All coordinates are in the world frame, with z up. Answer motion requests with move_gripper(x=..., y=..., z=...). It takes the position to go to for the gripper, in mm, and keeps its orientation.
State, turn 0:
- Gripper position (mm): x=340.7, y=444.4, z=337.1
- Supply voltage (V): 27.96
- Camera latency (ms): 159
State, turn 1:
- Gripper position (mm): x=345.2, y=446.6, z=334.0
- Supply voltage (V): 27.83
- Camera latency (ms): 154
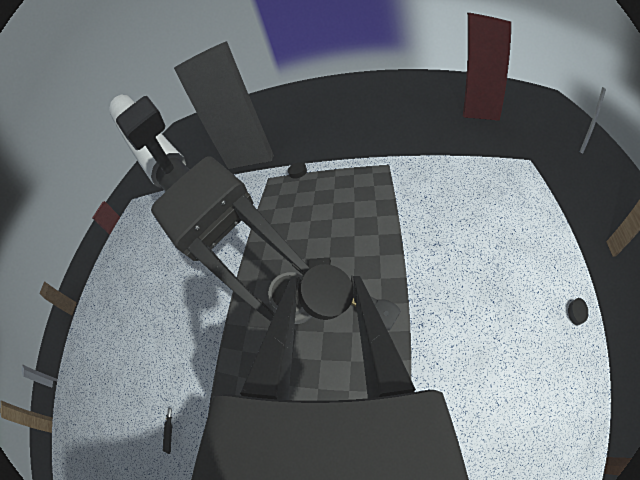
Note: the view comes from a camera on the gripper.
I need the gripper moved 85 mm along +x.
move_gripper(x=430.2, y=446.6, z=334.0)
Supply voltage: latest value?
27.83 V
